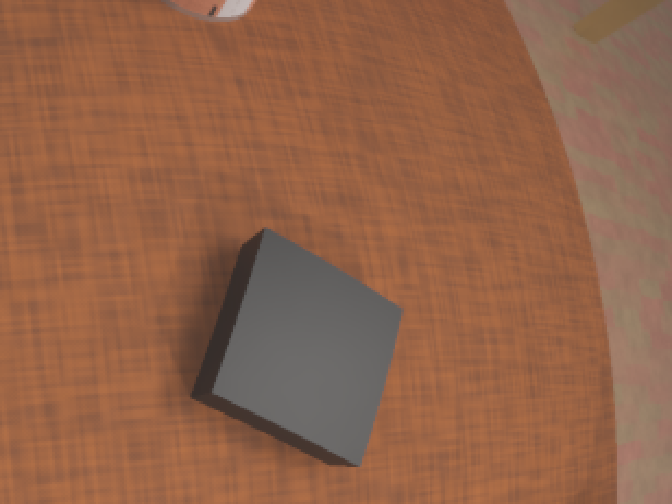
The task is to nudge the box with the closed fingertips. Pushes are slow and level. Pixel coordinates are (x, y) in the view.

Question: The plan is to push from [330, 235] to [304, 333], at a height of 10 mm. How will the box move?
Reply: It slides along with almost no turn.
